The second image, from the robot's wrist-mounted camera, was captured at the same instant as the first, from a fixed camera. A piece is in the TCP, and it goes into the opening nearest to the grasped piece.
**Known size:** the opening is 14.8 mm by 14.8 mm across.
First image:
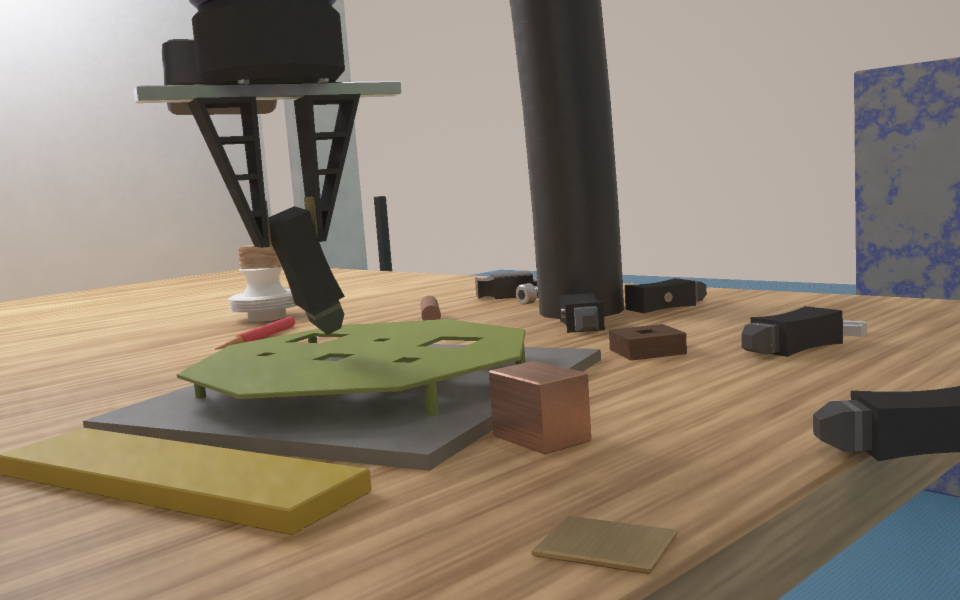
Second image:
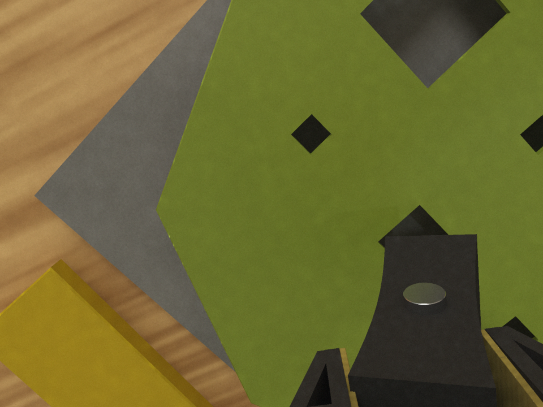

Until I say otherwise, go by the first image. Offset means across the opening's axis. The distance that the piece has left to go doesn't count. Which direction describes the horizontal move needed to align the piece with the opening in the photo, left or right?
Left
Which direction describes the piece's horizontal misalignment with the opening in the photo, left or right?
Right
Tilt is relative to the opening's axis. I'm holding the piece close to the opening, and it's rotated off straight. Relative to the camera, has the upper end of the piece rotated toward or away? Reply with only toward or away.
toward
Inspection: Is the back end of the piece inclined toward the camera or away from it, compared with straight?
The back end is inclined 11° toward the camera.
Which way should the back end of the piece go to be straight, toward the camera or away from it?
Away from the camera, by 11°.
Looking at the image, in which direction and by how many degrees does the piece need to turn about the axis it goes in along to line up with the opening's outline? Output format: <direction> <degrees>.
counterclockwise 36
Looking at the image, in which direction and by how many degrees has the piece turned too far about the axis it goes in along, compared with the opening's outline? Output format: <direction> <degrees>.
clockwise 36
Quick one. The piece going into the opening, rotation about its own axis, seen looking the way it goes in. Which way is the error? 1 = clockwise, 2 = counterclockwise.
1
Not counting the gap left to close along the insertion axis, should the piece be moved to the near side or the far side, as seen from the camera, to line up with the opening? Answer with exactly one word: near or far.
near
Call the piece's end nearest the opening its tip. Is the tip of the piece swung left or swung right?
It's swung right.
